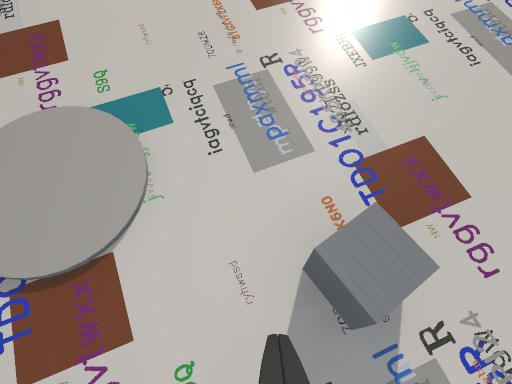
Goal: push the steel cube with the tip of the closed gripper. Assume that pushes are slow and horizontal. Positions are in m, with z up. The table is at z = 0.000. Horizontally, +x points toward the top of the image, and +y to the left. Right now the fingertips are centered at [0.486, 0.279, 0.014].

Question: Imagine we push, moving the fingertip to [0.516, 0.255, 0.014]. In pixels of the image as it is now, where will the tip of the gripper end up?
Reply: [328, 266]

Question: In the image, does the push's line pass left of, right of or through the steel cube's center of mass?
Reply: Left of it

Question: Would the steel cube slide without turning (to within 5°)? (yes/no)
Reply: no
